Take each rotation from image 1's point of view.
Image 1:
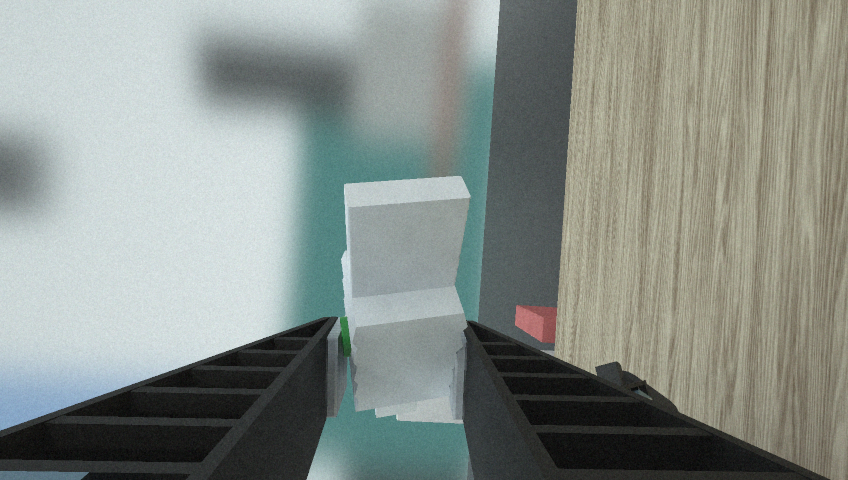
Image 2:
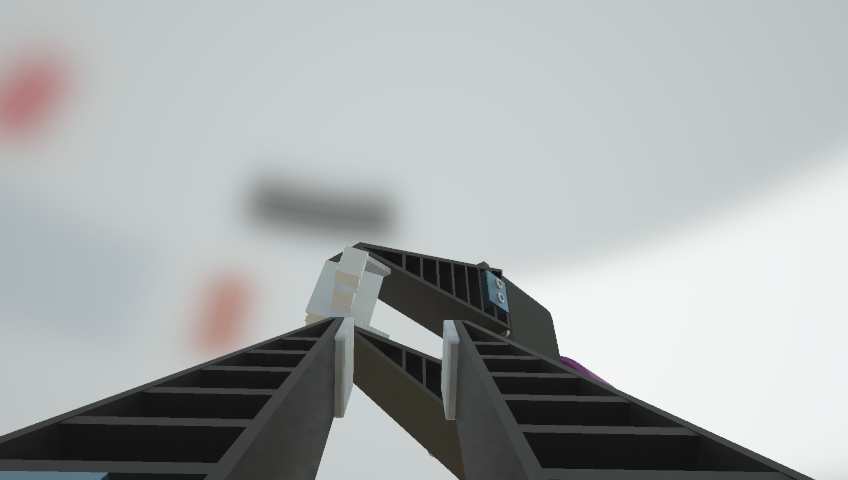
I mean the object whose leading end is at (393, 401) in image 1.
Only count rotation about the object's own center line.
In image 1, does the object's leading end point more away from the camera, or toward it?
away

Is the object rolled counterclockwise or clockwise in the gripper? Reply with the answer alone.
counterclockwise
